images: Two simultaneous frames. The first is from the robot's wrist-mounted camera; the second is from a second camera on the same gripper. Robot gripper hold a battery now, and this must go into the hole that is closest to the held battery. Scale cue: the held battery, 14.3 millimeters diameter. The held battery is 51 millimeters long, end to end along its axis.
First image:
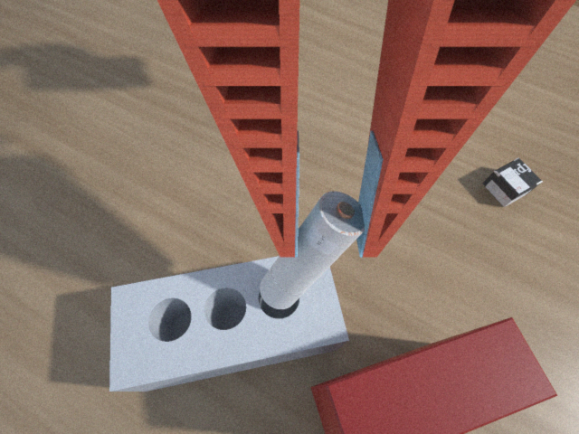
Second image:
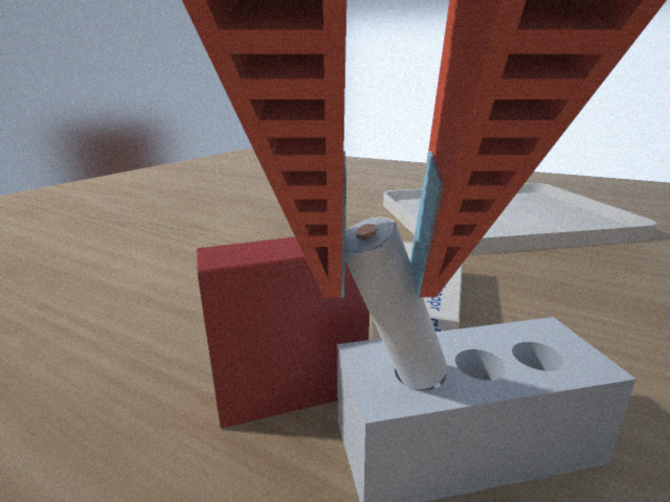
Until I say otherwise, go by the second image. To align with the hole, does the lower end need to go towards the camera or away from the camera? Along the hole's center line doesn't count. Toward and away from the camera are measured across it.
Away

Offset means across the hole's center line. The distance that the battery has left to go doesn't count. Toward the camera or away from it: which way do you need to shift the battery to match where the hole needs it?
Away

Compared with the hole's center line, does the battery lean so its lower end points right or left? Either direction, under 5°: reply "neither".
Right

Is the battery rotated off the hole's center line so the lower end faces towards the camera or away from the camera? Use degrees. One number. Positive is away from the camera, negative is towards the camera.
16

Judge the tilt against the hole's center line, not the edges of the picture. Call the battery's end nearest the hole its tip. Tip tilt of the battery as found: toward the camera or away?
As found, the tip is tilted 16° away from the camera.

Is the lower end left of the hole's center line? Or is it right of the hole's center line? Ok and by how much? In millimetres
1 mm right
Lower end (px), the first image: (278,290)
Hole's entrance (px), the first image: (279,297)
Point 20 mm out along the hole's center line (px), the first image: (278,282)
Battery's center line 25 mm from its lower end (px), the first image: (305,257)
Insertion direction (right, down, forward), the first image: [-0.01, 0.44, 0.90]
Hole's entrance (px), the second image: (420,372)
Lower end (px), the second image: (422,369)
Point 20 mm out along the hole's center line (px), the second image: (424,314)
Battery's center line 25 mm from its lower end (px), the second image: (398,309)
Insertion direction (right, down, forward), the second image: [0.01, 0.93, 0.37]
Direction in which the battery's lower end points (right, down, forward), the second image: [0.37, 0.78, 0.51]
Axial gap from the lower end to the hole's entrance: 3 mm
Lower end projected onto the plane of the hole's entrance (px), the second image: (422,376)
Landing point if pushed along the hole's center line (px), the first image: (278,292)
